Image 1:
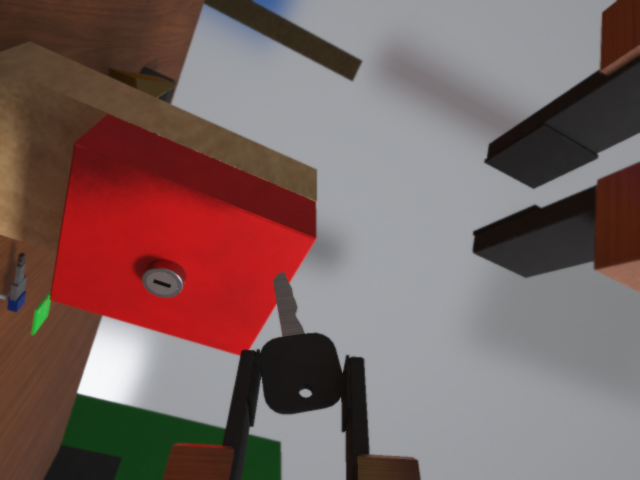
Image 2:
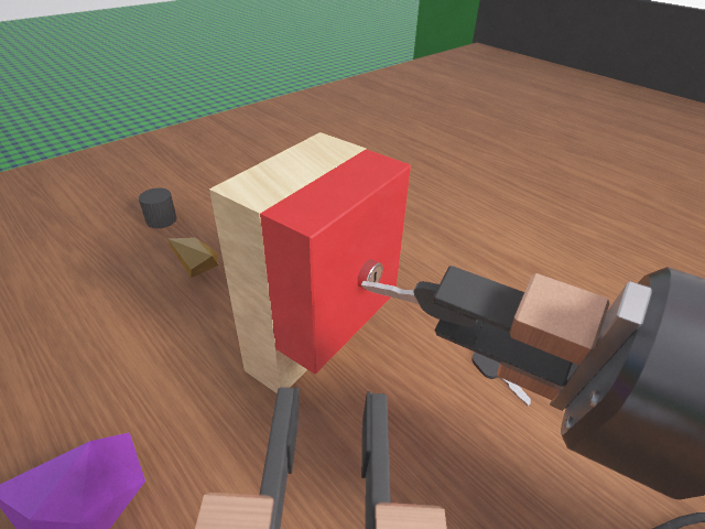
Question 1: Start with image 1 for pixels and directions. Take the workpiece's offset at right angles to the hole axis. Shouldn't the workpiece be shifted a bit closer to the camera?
No
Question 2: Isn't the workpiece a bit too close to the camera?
Yes
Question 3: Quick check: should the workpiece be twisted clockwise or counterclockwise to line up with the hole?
clockwise
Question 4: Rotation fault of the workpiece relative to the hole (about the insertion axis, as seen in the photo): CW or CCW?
CCW
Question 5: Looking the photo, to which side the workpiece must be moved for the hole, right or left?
Left
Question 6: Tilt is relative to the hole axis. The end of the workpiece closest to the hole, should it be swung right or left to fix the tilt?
It should be swung right.
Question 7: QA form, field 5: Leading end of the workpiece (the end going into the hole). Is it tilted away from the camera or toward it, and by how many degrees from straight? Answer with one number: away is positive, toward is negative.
-4°
